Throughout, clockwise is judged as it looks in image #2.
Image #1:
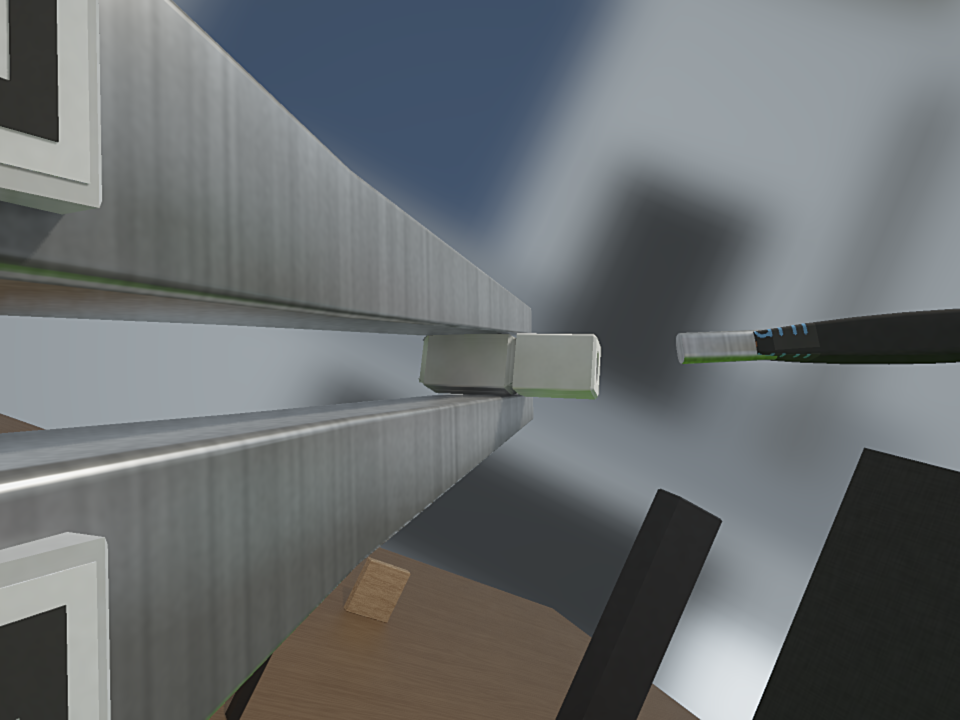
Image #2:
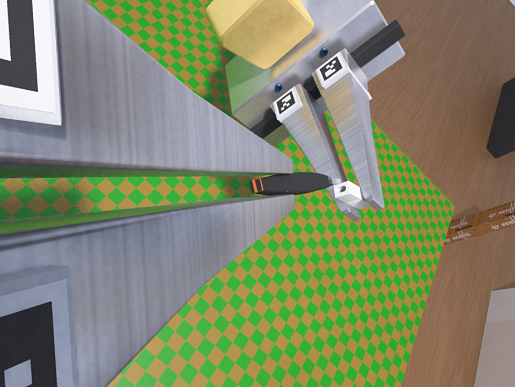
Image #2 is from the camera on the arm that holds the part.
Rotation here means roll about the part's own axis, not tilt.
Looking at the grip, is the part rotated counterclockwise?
Yes
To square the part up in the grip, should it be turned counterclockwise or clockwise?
Clockwise
